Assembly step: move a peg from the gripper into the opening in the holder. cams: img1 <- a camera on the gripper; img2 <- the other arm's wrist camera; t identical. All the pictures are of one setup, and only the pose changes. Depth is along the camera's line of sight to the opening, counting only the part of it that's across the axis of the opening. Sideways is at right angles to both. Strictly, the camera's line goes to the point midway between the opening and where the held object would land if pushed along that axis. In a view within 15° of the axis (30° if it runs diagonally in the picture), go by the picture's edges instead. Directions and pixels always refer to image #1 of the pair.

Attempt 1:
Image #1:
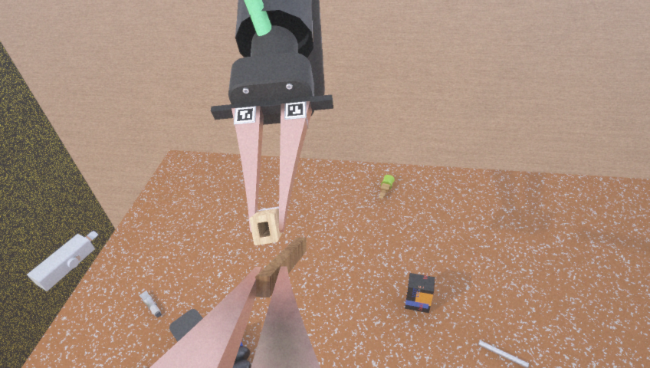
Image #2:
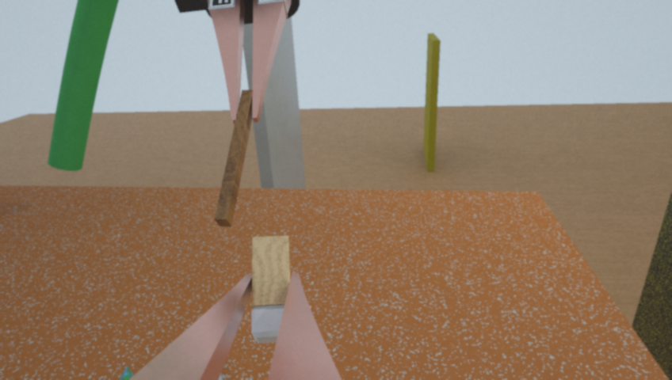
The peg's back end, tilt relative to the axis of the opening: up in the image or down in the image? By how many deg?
Down, 1°
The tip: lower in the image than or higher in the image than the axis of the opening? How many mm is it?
Lower, 6.2 mm
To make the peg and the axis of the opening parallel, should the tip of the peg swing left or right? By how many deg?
Left, 8°
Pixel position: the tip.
[301, 244]
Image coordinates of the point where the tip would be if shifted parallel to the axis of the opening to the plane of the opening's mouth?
[302, 239]
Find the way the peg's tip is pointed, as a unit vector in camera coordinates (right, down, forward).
[0.16, -0.09, 0.98]
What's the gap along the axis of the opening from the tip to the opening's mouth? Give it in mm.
15.3 mm

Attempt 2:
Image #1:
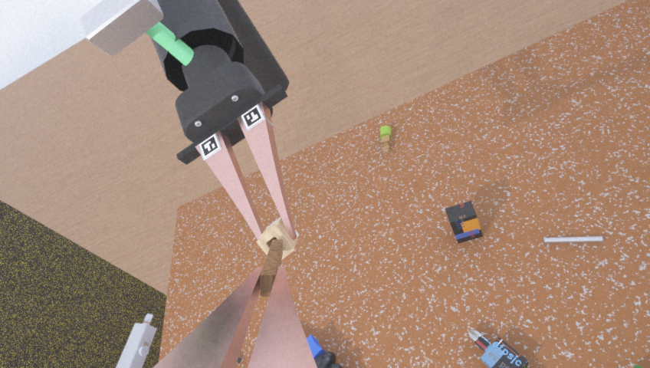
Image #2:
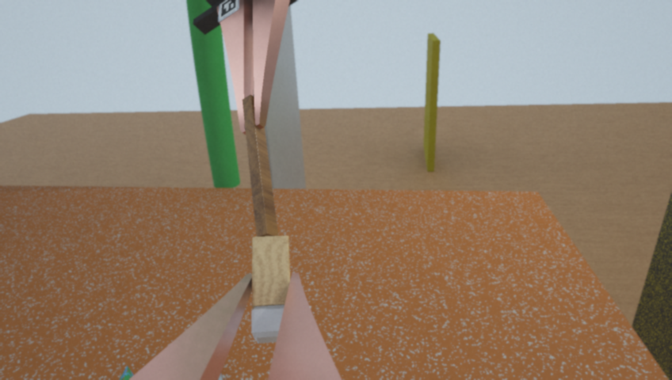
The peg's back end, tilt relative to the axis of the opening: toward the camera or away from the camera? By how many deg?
Toward, 5°
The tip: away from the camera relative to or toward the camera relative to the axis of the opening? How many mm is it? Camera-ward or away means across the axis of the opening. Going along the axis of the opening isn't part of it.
Toward, 1.1 mm
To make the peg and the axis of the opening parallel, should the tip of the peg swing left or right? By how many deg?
Right, 2°
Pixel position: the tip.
[277, 247]
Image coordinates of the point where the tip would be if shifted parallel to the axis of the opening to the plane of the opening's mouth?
[278, 245]
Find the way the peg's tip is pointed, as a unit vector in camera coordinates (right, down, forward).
[-0.05, -0.06, 1.00]
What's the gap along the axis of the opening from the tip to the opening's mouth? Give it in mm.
3.3 mm

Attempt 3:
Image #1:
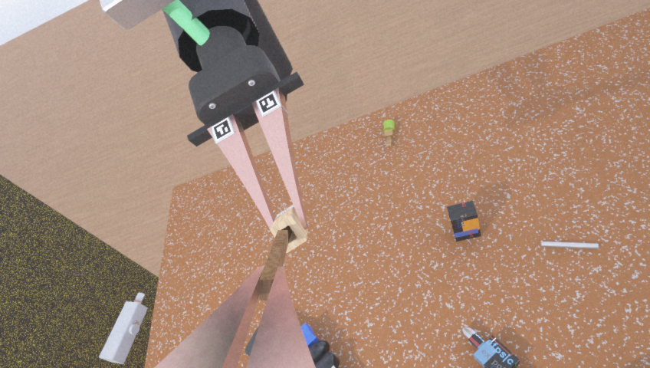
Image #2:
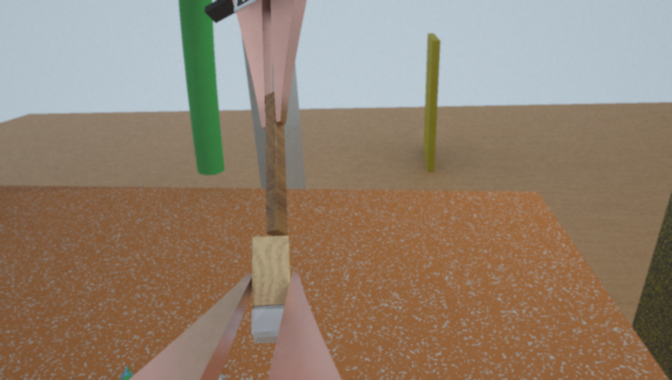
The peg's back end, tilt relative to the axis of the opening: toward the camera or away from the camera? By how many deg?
0°
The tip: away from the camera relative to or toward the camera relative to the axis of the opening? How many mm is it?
Away, 1.3 mm
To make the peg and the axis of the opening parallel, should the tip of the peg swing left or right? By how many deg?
0°
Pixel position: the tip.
[282, 237]
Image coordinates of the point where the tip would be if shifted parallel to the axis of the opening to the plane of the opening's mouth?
[283, 235]
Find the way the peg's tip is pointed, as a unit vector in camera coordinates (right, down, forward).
[0.00, -0.16, 0.99]
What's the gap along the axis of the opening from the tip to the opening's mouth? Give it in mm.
4.0 mm

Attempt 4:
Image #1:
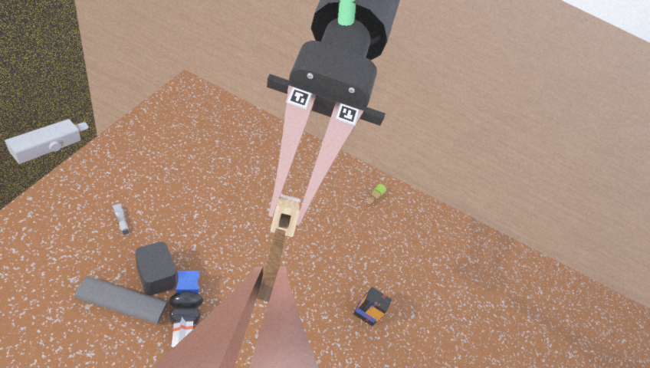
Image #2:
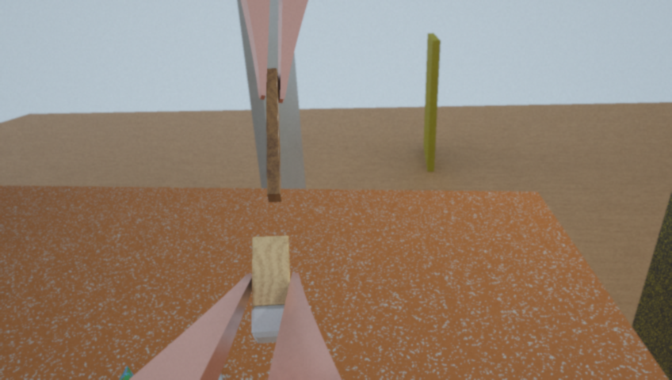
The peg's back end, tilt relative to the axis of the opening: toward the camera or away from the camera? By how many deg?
0°
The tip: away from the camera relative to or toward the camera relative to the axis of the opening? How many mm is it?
Away, 3.3 mm
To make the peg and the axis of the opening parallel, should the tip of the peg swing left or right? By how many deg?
0°
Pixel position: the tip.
[278, 236]
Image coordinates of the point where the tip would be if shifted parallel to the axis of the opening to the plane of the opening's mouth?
[281, 225]
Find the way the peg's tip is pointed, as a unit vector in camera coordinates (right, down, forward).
[-0.04, -0.17, 0.98]
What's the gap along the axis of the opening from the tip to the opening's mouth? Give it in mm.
24.4 mm

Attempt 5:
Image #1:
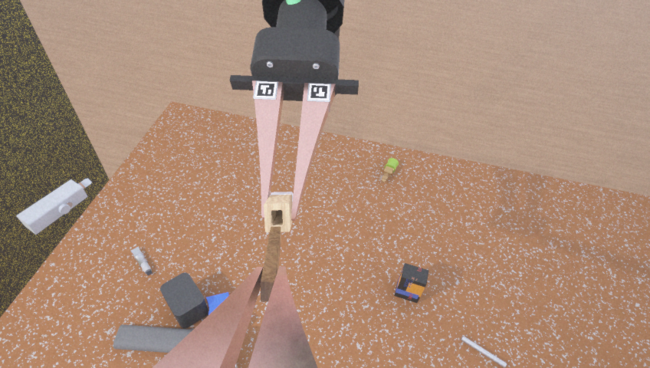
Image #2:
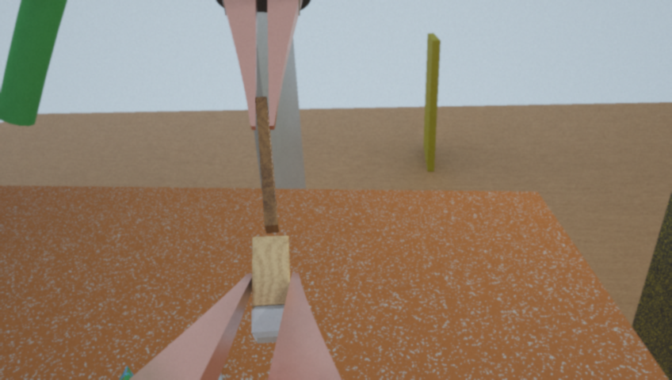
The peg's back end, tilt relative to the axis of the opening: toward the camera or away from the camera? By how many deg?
0°
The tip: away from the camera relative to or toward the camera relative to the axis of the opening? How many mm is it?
Away, 6.7 mm
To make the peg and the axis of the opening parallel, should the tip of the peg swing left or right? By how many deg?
Right, 4°
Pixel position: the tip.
[275, 233]
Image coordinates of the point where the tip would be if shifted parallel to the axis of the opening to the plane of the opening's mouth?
[277, 229]
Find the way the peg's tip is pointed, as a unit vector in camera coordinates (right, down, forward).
[-0.07, -0.20, 0.98]
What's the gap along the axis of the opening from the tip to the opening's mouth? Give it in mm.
10.0 mm
